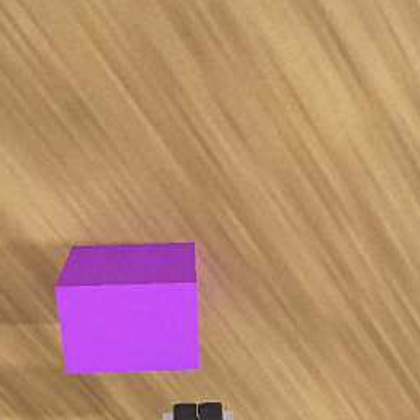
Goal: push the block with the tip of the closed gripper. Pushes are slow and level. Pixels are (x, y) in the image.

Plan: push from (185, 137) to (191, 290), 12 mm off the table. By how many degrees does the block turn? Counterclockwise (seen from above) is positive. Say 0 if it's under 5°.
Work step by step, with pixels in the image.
In the image, it goes mostly down.
The center of mass is at (133, 305). Projected to the push's height, it's at (131, 312).
The push's line passes right of the center of mass.
Pushing down, right of the center of mass, turns it clockwise.
Answer: -34
